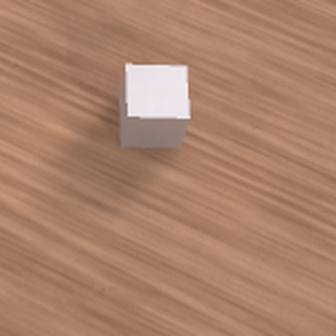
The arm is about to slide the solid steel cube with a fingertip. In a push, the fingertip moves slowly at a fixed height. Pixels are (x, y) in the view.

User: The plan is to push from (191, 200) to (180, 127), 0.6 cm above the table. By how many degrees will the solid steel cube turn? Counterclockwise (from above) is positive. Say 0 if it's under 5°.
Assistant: 25
